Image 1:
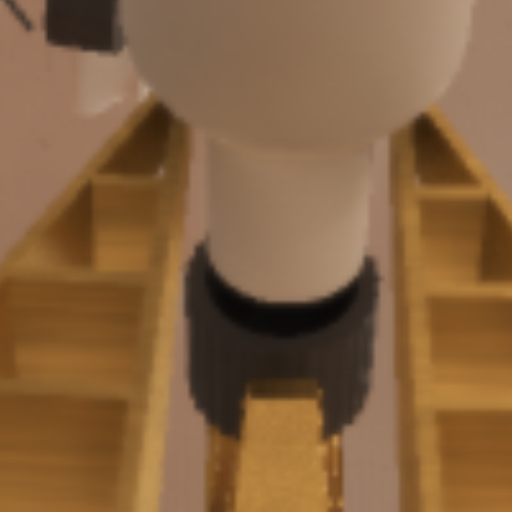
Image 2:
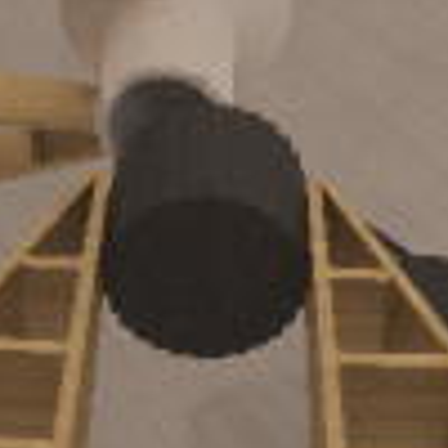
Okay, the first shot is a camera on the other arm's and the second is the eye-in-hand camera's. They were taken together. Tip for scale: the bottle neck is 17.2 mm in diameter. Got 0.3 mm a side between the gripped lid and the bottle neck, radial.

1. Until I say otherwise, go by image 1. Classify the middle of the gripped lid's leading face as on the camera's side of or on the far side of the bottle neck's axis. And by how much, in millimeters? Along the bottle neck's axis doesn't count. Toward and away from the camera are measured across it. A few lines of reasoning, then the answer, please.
Image 1: leading end at (282, 278), bottle neck at (286, 245)
Image 2: leading end at (208, 183), bottle neck at (163, 125)
Let g be the gap along the axis, d the offset away from image 1's camera, and s the offset to the right in image 1
s ≈ -0.3 mm
In image 1 it looks 3.8 mm out along the axis: 0.68 g - 0.73 d = 3.8
In image 2 it looks 5.9 mm across the axis (right is positive): 1.0 d - 0.08 s = 5.9
Solving: g = 11.9 mm, d = 5.9 mm
Answer: Far side, 5.9 mm
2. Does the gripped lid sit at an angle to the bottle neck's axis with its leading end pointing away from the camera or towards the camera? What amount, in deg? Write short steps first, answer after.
Leading end at (282, 278)
10 mm back along its center line: (280, 333)
If it were straight, that would be at (280, 333)
The difference has a component of 0.0 px towards the camera
At about 6.34 px/mm, that's 0.0 / 6.34 = 0.0 mm
Its back end leans asin(0.0 / 10) = 0° that way
Answer: 0°
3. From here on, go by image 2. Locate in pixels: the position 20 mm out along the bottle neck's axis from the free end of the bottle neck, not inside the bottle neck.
(155, 220)
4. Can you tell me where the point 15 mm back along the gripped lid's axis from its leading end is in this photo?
(205, 260)
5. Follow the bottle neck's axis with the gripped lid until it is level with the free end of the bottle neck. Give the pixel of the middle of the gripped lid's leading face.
(210, 129)
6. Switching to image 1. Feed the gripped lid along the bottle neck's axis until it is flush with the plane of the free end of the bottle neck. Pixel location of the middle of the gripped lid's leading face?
(285, 207)
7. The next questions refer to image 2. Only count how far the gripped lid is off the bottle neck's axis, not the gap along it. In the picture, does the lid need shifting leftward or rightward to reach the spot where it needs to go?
It needs shifting leftward.
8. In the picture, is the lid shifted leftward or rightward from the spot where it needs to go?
It's shifted rightward.
